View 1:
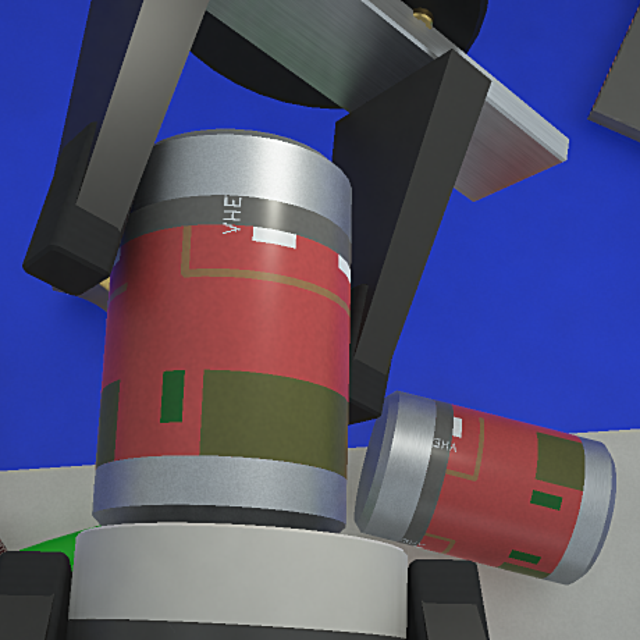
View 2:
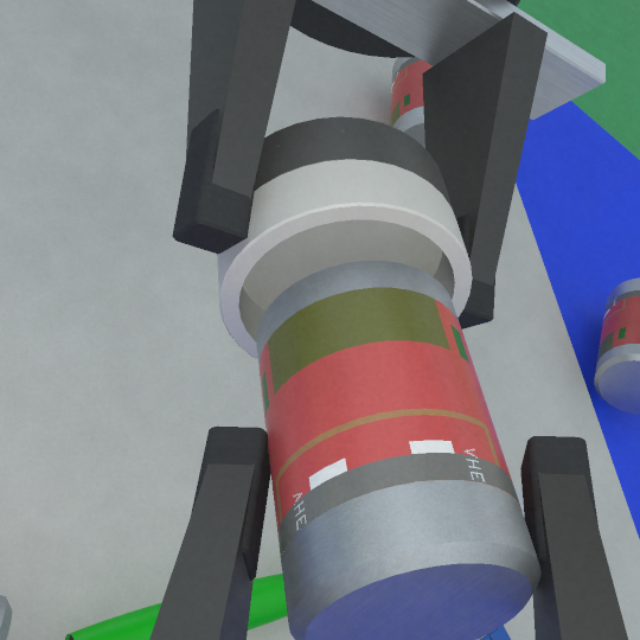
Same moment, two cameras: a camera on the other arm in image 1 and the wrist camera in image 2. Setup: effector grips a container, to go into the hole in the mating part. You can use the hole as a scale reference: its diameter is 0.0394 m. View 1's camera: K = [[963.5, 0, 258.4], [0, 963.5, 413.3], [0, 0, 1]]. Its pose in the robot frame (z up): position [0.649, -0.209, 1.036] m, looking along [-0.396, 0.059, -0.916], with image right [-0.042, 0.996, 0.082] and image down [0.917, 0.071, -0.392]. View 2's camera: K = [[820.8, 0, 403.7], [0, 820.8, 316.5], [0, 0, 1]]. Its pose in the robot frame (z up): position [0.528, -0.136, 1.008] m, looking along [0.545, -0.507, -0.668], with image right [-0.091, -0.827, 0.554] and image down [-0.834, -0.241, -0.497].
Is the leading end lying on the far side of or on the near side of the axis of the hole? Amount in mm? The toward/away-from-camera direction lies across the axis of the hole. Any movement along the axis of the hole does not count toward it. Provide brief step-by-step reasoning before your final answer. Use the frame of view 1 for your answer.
View 1: leading end at [219, 536], hole at [242, 546]
View 2: leading end at [355, 324], hole at [349, 300]
Let g be the gap along the axis, d the offset away from view 1's camera, and s the offset to the right in view 1
s ≈ -3.4 mm
In view 1 it looks 1.3 mm out along the axis: 0.99 g - 0.11 d = 1.3
In view 2 it looks 0.4 mm across the axis (right is positive): -0.63 d - 0.78 s = 0.4
Solving: g = 1.7 mm, d = 3.6 mm
Answer: far side, 3.6 mm

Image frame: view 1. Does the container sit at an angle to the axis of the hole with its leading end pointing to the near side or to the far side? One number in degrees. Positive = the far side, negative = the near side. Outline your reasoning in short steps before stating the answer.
Leading end at [219, 536]
50 mm back along its center line: [234, 216]
If it were straight, that would be at [239, 219]
The difference has a component of 3.3 px to the near side
At about 2.83 px/mm, that's 3.3 / 2.83 = 1.2 mm
Its rear end leans asin(1.2 / 50) = 1° that way, so its leading end points to the far side
Answer: 1

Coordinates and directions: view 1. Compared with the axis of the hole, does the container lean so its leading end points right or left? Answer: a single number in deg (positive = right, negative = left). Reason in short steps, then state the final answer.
Leading end at [219, 536]
50 mm back along its center line: [234, 216]
If it were straight, that would be at [239, 219]
The difference has a component of 5.4 px left
At about 6.37 px/mm, that's 5.4 / 6.37 = 0.8 mm
Its rear end leans asin(0.8 / 50) = 1° that way, so its leading end points right
Answer: 1
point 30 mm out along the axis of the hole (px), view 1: [254, 344]
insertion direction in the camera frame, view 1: [-0.05, 0.97, -0.25]
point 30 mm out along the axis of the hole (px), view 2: [374, 439]
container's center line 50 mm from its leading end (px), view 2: [411, 579]
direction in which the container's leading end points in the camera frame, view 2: [-0.20, -0.74, 0.65]
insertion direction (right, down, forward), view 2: [-0.18, -0.75, 0.64]
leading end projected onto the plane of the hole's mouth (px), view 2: [354, 317]
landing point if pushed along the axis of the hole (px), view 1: [218, 548]
